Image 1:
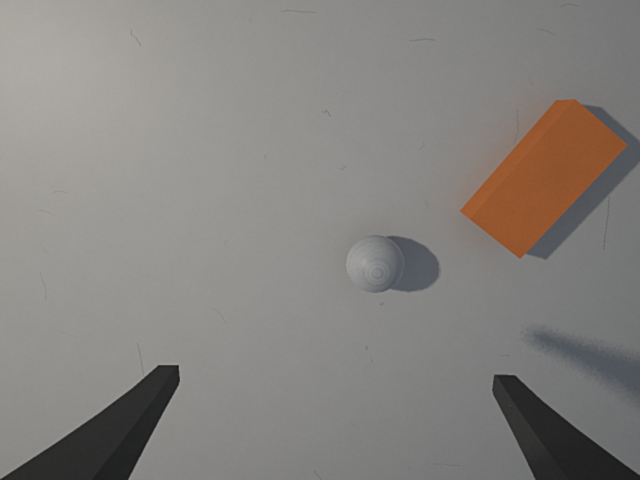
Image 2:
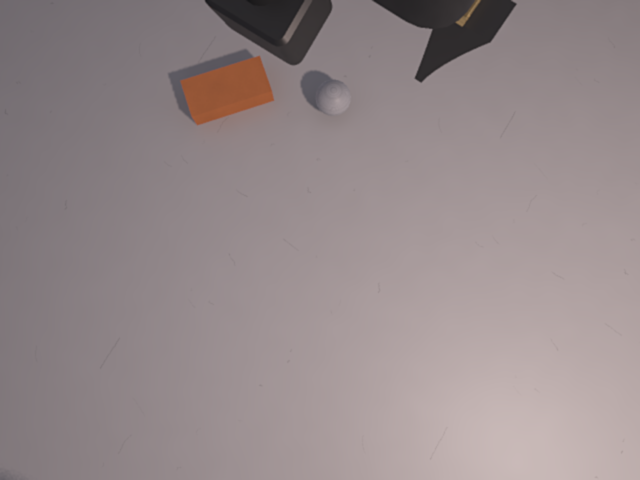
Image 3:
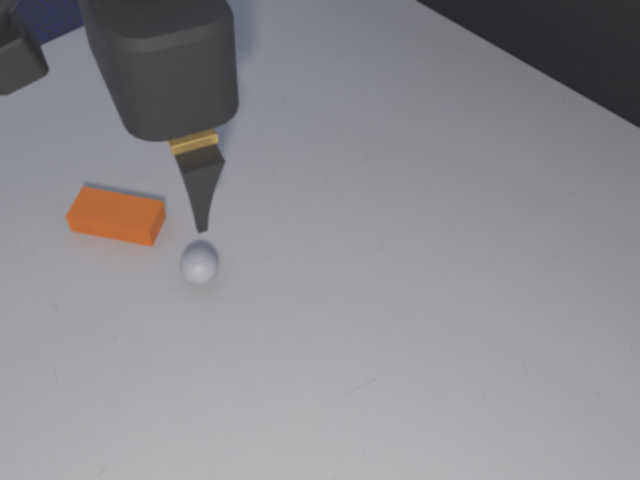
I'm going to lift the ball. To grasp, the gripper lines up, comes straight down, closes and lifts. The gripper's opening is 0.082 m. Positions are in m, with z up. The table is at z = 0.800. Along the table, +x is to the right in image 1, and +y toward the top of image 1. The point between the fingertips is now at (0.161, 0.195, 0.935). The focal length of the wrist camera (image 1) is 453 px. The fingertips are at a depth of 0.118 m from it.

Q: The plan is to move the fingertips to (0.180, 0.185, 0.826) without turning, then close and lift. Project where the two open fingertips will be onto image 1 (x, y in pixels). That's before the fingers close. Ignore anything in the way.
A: (291, 272) and (456, 275)

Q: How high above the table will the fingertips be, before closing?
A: 0.026 m

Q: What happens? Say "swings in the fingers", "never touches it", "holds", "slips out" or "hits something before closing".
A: slips out
